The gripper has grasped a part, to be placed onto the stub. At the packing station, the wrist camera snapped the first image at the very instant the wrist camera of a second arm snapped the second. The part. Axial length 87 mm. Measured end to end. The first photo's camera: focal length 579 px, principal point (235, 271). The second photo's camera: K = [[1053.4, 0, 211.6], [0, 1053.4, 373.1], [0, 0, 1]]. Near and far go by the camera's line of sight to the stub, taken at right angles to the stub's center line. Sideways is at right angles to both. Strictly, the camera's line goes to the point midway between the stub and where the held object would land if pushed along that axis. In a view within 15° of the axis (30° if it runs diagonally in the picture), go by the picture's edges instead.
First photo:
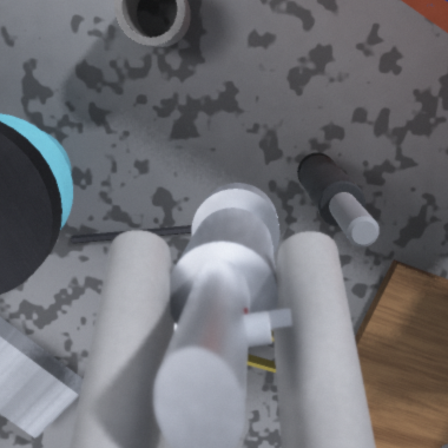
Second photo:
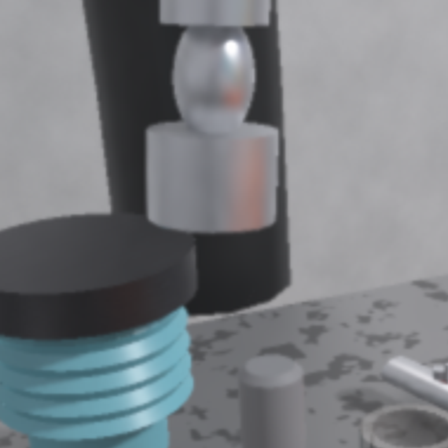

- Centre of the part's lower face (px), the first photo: (237, 223)
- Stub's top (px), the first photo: (364, 232)
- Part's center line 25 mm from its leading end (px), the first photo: (232, 245)
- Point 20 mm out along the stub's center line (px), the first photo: (385, 260)
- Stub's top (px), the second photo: (269, 365)
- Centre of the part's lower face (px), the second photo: (211, 219)
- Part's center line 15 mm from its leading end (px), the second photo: (213, 111)
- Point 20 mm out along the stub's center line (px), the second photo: (262, 203)
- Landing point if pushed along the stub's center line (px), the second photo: (215, 277)
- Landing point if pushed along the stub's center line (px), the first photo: (236, 212)
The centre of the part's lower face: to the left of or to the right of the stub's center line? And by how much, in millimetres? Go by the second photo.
6 mm left
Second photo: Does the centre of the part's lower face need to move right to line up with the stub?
Yes
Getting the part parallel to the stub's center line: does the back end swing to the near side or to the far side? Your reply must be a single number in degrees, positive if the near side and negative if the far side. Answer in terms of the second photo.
5
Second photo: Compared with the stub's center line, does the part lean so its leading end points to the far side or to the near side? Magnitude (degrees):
5° to the near side
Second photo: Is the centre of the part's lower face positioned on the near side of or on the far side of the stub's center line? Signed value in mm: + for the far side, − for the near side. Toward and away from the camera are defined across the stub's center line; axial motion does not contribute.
31
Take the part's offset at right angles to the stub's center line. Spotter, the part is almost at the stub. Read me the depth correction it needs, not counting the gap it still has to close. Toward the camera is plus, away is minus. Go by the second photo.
+31 mm
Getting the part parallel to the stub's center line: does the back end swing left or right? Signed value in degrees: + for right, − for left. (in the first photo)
0
